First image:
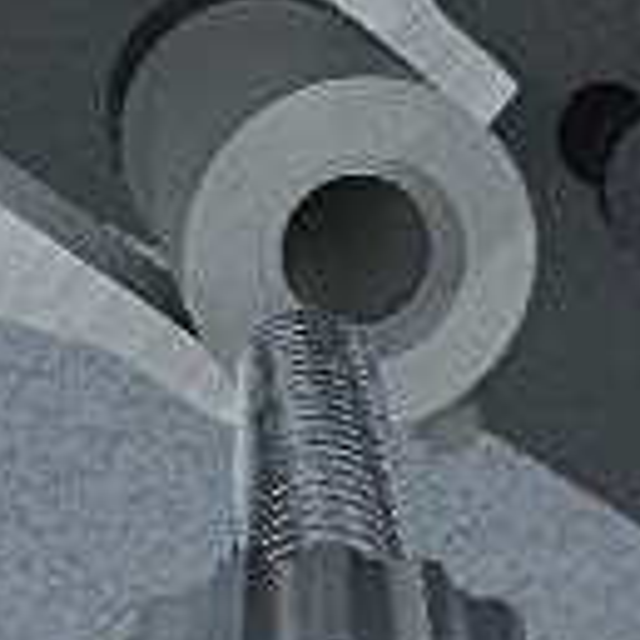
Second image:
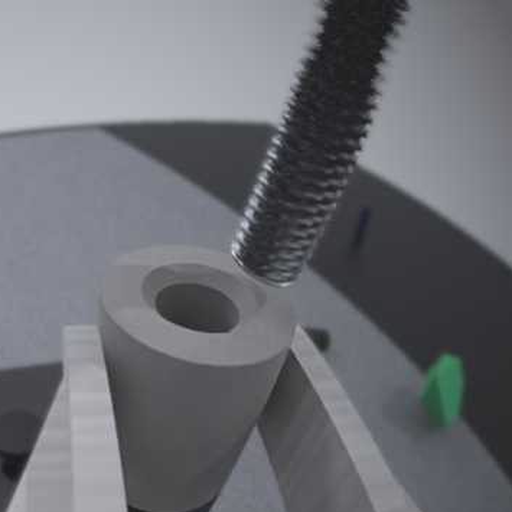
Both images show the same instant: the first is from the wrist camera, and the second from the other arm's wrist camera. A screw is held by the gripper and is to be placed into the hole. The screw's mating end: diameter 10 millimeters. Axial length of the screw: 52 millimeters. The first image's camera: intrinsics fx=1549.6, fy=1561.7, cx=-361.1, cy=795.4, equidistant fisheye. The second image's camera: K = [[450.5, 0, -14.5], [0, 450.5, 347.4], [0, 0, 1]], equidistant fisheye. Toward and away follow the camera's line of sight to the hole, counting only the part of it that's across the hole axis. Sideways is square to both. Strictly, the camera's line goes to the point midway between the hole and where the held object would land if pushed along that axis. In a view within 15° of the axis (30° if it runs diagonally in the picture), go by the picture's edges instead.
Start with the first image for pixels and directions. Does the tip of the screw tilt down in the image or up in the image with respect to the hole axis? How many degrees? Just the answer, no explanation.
3° up
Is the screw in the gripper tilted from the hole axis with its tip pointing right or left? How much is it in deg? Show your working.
Tip at (309, 372)
30 mm back along its center line: (322, 612)
If it were straight, that would be at (436, 607)
The difference has a component of 104.8 px left
At about 17.7 px/mm, that's 104.8 / 17.7 = 5.9 mm
Its tail end leans asin(5.9 / 30) = 11° that way, so its tip points right
=> 11° right
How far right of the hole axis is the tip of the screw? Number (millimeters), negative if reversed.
-3.8
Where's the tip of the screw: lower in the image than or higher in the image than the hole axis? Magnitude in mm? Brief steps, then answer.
Tip at (309, 372), hole at (364, 260)
Gap along the axis ≈ 4.7 mm
Pushed straight in, it lands at (294, 346)
Its miss has a component of 95.0 px down in the image
Scale that way ≈ 13.55 px/mm
Offset = 95.0 / 13.55 = 7.0 mm
=> 7.0 mm lower
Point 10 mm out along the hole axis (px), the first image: (405, 313)
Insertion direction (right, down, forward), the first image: [0.14, -0.62, 0.77]
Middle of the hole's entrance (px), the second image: (200, 294)
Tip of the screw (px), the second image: (263, 262)
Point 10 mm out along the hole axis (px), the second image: (213, 222)
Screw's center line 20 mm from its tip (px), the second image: (326, 117)
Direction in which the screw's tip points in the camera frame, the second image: [-0.02, 0.64, 0.76]
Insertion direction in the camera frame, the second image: [0.11, 0.75, 0.65]
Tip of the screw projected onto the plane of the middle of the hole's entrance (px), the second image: (255, 294)
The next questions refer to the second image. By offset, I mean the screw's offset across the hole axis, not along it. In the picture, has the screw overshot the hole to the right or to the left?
It has overshot to the right.
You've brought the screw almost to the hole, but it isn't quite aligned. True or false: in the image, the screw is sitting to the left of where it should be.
False
